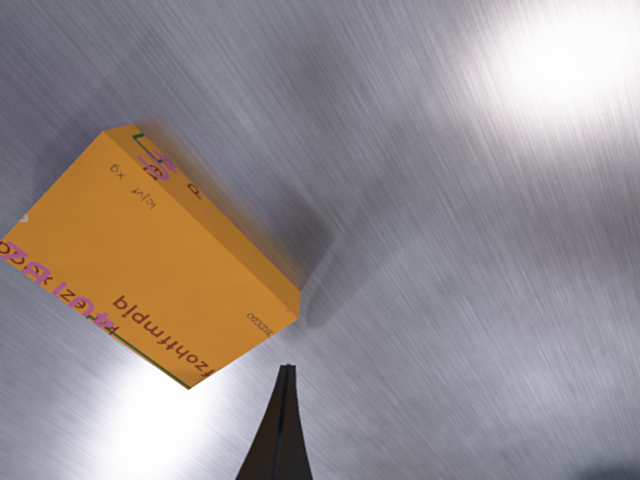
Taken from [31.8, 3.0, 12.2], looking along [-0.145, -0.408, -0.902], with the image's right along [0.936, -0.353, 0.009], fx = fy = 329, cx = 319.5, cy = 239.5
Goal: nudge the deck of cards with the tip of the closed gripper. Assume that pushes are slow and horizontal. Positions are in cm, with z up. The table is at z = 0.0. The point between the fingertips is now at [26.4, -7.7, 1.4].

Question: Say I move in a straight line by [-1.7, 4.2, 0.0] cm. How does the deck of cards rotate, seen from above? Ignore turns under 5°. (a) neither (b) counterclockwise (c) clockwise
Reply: a

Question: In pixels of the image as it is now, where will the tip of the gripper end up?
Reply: [209, 314]

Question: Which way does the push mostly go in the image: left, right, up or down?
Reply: left

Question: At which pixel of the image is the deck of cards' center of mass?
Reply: [164, 273]

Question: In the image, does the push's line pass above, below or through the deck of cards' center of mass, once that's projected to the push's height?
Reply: Through it

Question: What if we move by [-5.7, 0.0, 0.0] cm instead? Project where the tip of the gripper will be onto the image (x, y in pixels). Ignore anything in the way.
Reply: [179, 403]

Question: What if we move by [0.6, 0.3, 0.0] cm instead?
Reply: [298, 364]
